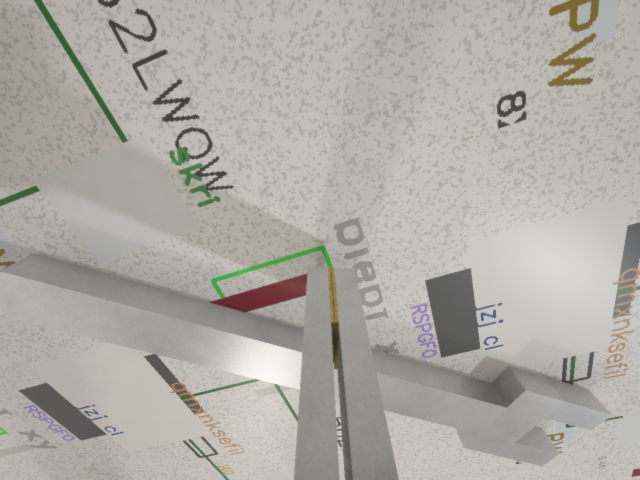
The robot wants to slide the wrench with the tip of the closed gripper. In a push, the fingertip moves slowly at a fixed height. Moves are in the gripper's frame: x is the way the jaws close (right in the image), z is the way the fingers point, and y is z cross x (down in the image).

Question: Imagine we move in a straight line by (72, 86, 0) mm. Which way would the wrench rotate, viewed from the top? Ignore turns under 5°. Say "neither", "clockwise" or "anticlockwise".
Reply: clockwise
